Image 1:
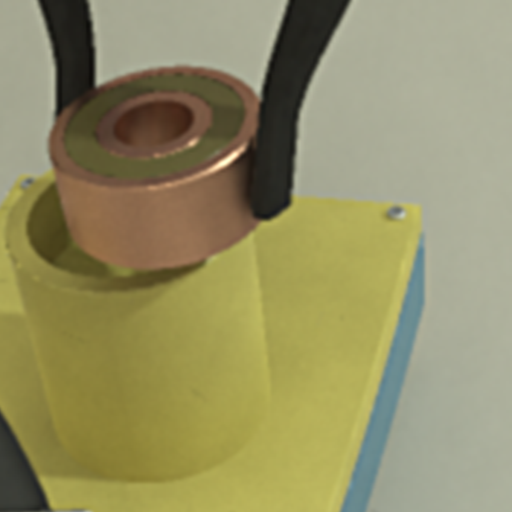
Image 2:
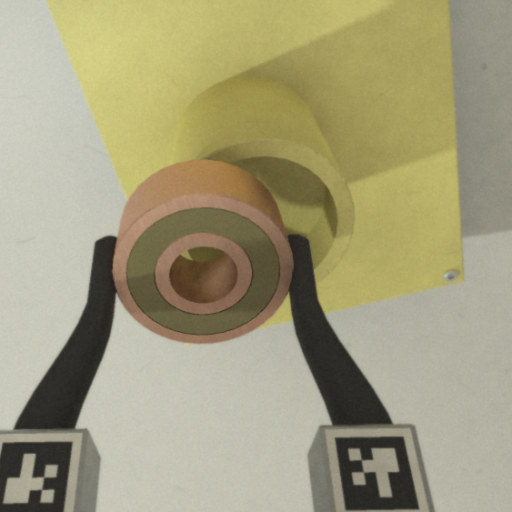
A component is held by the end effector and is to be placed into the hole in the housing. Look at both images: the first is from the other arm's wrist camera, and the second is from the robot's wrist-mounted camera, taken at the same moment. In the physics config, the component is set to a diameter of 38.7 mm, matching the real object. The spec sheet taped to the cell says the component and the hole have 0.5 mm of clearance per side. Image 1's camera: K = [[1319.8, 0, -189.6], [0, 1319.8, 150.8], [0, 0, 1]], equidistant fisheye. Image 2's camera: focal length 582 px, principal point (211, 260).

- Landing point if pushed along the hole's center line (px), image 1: (177, 242)
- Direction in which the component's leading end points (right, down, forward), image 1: [0.31, 0.82, 0.49]
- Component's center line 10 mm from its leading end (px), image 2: (202, 258)
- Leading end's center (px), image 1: (169, 200)
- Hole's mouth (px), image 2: (260, 228)
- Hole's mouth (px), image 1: (124, 210)
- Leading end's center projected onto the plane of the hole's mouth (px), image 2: (201, 215)
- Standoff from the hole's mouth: 9.9 mm
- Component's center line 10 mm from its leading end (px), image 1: (160, 156)
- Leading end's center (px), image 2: (201, 235)
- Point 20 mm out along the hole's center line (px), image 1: (107, 126)
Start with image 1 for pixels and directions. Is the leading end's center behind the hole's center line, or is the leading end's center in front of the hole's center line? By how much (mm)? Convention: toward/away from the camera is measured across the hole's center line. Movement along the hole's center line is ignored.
12.9 mm in front
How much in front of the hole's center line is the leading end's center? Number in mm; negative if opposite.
+12.9
